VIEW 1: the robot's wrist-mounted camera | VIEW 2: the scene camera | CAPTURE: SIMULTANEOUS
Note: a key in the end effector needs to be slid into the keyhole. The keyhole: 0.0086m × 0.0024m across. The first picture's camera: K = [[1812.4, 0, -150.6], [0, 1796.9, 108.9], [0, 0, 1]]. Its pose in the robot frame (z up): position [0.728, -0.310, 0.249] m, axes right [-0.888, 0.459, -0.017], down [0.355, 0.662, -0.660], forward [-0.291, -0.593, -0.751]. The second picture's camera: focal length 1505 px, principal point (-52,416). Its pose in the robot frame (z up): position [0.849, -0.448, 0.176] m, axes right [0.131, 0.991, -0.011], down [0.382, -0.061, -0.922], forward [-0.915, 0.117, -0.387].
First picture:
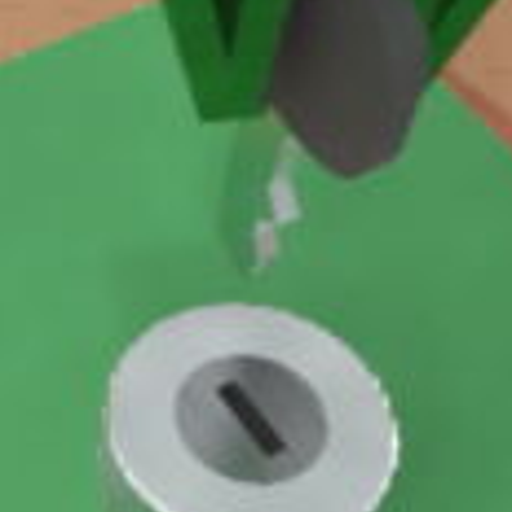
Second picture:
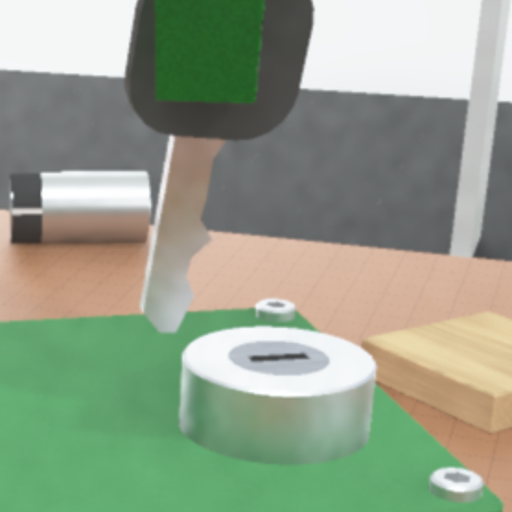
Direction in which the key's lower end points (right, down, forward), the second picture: [-0.10, 0.88, 0.46]
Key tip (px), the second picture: (165,329)
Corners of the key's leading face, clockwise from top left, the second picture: (155,325), (172,326), (175,332), (159,332)
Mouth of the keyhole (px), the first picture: (250,418)
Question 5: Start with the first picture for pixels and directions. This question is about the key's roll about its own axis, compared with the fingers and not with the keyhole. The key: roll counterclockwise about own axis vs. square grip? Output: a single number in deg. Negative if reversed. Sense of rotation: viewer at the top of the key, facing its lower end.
+19
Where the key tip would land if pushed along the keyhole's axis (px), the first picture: (242,275)
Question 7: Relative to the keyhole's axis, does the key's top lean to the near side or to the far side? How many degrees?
8 degrees to the near side
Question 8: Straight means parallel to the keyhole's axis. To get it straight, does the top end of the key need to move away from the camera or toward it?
Away
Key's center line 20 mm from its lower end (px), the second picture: (189,200)
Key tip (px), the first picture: (244,263)
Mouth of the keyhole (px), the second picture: (278,357)
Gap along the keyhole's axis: 1.9 mm
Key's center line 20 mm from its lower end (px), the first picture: (272,158)
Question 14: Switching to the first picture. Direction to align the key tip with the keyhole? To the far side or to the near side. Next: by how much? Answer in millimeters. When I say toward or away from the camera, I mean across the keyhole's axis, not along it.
16.4 mm to the near side
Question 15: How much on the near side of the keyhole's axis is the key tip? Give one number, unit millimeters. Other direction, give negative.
-16.4
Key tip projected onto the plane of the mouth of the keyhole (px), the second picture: (165,341)
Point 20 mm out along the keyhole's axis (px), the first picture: (284,296)
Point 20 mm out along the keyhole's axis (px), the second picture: (289,222)
